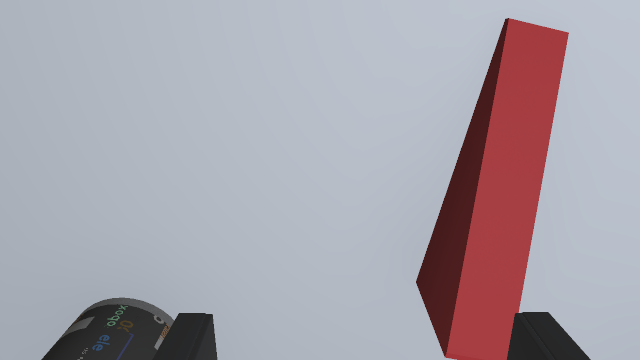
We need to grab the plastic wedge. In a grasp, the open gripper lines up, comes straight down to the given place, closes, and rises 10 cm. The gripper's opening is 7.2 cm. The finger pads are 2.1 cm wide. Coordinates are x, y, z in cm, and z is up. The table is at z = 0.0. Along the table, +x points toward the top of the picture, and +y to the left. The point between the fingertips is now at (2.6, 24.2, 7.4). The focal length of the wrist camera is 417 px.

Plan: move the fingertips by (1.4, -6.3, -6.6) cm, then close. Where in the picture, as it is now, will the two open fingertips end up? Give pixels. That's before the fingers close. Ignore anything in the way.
(418, 197) and (604, 196)

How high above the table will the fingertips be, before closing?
0.8 cm

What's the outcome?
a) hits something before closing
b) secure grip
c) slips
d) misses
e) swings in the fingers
b

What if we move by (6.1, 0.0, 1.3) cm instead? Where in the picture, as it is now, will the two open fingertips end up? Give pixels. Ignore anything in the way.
(169, 108) and (593, 106)

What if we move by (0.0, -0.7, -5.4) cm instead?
(269, 245) and (464, 244)
